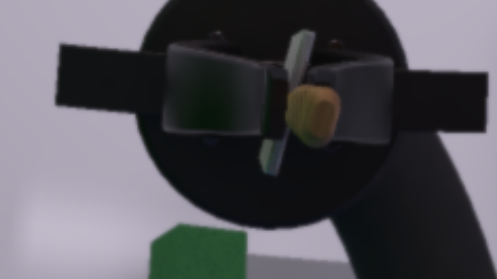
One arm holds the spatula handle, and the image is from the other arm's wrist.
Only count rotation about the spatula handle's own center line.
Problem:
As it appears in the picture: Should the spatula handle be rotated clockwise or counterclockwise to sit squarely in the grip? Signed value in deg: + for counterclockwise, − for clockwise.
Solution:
12
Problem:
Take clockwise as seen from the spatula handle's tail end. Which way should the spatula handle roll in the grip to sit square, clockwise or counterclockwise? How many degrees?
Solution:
12° clockwise
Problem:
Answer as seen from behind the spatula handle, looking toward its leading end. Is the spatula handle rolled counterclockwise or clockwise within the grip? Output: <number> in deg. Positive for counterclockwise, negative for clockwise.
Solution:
12
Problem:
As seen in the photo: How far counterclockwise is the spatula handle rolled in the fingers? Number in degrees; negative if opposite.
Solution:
-12
